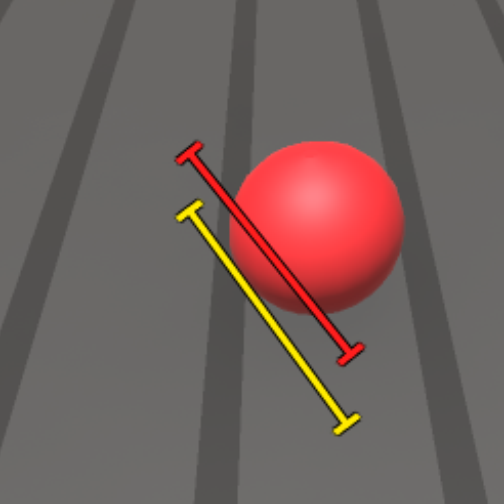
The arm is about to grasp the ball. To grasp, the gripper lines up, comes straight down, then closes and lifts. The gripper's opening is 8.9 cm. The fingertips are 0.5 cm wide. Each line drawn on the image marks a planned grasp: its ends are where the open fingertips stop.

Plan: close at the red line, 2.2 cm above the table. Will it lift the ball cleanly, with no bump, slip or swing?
No
